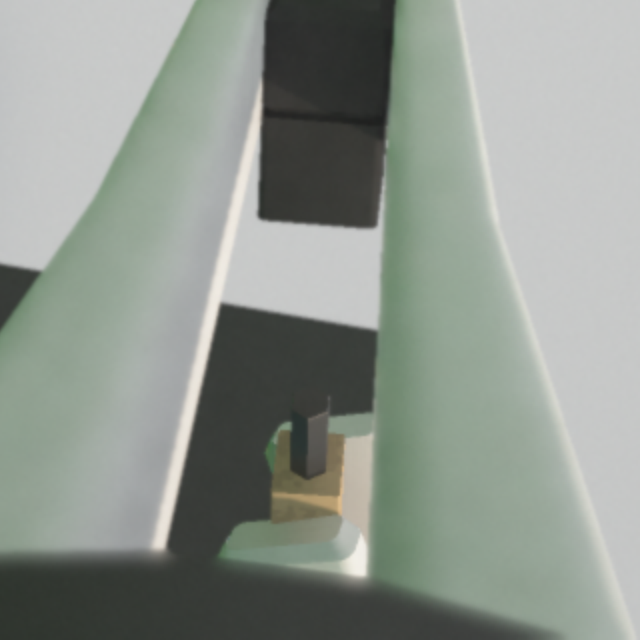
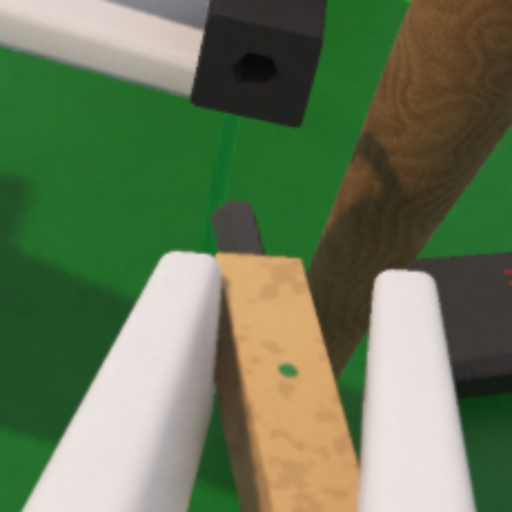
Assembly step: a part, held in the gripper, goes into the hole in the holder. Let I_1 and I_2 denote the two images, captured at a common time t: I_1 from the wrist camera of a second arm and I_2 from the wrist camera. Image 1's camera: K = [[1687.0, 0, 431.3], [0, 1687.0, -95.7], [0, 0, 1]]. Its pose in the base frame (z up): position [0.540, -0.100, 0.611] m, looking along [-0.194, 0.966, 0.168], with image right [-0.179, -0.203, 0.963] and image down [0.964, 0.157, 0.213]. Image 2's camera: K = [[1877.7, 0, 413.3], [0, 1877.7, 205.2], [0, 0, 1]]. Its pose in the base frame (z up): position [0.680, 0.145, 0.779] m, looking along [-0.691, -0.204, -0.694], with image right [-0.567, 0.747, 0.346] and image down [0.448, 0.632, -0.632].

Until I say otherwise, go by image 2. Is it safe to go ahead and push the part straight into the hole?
No. Tilt the part's rear end 14.0 deg left, pivoting on its tip. Then guide it straight in.
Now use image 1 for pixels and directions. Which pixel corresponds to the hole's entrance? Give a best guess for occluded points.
(322, 191)
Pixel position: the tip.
(310, 402)
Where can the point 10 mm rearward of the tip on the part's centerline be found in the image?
(308, 457)
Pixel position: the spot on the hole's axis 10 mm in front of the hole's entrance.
(318, 270)
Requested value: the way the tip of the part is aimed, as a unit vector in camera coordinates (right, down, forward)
[0.06, -0.80, -0.59]
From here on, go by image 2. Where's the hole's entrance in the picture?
(255, 72)
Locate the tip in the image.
(233, 216)
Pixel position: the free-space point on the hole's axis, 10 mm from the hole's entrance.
(248, 120)
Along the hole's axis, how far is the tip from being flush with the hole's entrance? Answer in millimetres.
27.4 mm
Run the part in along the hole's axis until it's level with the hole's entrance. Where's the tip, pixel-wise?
(255, 73)
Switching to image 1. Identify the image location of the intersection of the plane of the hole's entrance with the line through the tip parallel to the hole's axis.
(321, 190)
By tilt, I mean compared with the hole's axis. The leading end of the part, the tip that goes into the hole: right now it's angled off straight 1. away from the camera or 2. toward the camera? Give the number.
2
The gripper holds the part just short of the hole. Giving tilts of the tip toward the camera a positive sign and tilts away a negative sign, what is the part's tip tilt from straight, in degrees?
+14.0°
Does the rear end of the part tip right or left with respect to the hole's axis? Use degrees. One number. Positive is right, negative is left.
+0.9
